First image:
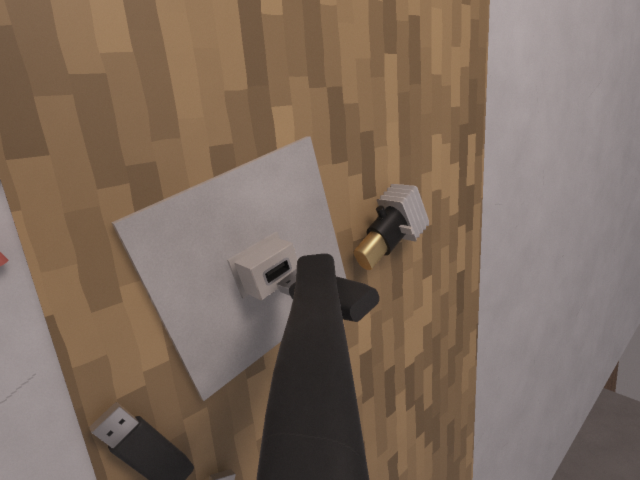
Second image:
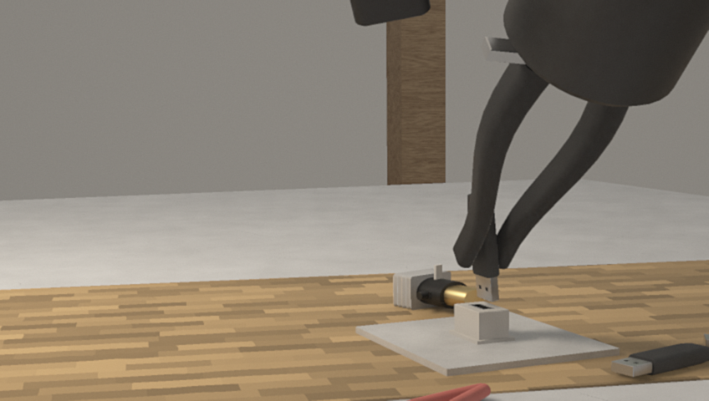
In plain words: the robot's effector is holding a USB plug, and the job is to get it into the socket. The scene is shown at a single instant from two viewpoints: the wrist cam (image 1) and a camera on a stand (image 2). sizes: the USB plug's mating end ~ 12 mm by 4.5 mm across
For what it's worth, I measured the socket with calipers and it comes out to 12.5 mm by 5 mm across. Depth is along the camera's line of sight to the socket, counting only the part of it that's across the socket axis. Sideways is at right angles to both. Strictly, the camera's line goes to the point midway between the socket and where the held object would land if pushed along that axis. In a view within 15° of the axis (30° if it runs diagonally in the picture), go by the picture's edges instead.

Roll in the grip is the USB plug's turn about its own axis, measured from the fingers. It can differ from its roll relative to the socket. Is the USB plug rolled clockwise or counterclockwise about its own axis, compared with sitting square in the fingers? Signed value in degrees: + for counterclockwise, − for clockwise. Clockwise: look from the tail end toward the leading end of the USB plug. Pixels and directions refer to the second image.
12
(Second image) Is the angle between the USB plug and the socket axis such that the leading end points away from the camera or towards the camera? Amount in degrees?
8° away
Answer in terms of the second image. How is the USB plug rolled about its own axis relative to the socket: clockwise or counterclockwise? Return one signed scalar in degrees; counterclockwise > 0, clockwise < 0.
6
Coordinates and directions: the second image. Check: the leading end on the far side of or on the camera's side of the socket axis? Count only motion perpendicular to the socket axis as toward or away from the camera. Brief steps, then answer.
The second image: leading end at (488, 298), socket at (481, 306)
The first image: leading end at (288, 280), socket at (277, 271)
Let g be the gap along the axis, d the offset away from the second image's camera, and s the offset to the right in the second image
s ≈ 3.2 mm
In the second image it looks 4.0 mm out along the axis: 0.98 g + 0.19 d = 4.0
In the first image it looks 5.8 mm out along the axis: 0.63 g + 0.74 d + 0.23 s = 5.8
Solving: g = 3.3 mm, d = 4.0 mm
=> far side
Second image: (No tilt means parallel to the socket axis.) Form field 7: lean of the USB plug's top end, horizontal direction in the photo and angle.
Left, 5°
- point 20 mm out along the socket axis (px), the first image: (307, 282)
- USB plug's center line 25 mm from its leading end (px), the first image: (321, 290)
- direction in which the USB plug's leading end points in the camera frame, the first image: [-0.57, -0.09, 0.82]
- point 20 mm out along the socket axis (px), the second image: (481, 264)
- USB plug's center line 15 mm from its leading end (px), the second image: (485, 268)
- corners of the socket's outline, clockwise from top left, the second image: (470, 304), (479, 303), (492, 308), (483, 309)
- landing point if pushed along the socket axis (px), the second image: (488, 305)
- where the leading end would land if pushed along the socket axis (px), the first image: (284, 278)
